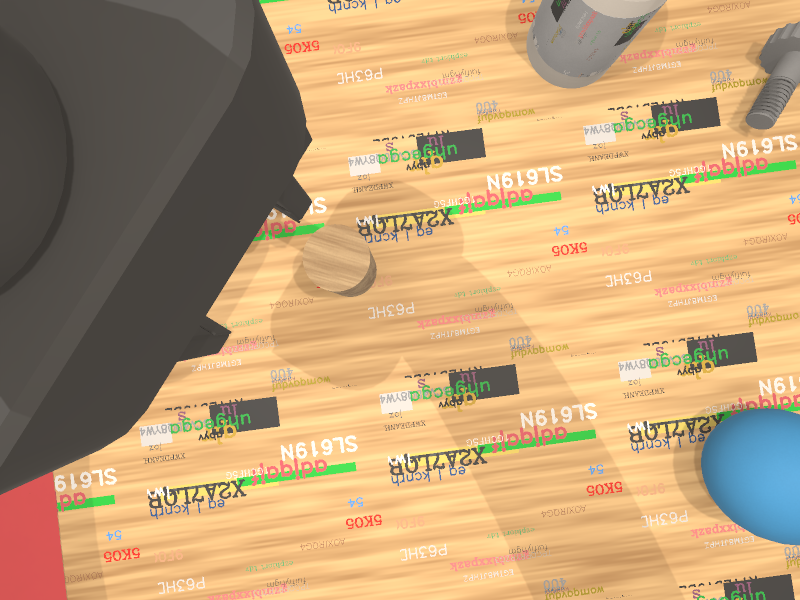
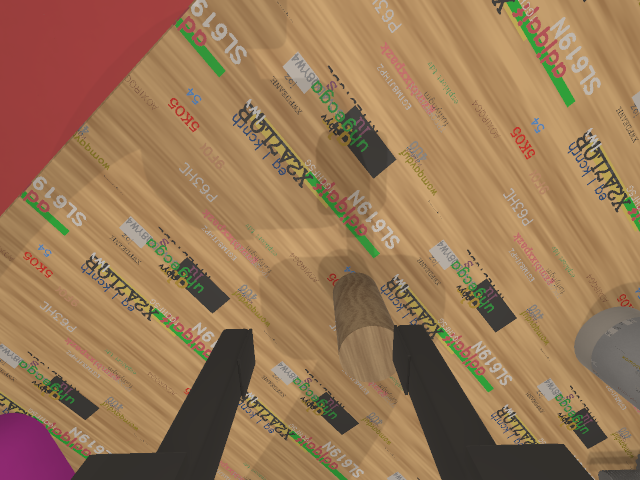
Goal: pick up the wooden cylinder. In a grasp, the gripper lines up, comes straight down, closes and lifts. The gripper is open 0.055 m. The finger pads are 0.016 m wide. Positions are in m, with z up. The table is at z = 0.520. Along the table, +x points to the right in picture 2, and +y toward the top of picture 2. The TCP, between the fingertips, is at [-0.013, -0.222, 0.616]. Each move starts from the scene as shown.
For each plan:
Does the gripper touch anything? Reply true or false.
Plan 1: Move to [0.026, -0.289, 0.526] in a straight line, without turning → true
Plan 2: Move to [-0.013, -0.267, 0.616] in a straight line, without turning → false
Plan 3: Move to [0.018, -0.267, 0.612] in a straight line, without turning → false
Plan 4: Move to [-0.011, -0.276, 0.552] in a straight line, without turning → true
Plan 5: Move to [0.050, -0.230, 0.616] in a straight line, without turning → false
